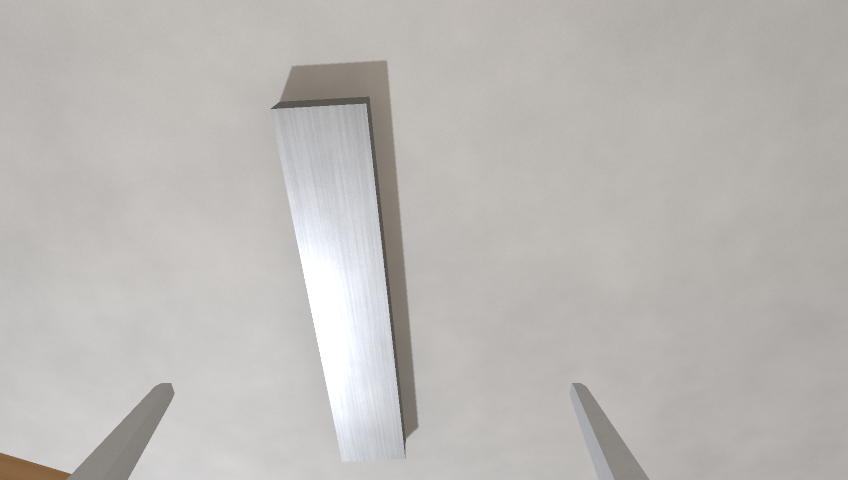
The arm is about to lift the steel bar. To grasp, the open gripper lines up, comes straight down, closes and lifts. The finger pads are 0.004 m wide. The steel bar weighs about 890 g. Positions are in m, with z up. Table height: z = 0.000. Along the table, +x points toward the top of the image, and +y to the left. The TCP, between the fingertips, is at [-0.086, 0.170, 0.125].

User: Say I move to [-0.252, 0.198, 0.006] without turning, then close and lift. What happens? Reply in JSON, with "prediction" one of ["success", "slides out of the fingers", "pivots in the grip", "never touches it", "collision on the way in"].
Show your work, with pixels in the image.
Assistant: Open fingertips: [284, 443] and [431, 443]
Their height above the table: 0.006 m
Way in: clear.
The fingers overlap it by 0.008 m from their tips.
Width at the pads: 0.037 m
Once gripped, the pads press on it head-on.
Weight: about 890 g
Center of mass: [353, 311], 0.100 m horizontally from the middle of where it's gripped
That's more twist than the pads can resist.
Answer: {"prediction": "pivots in the grip"}
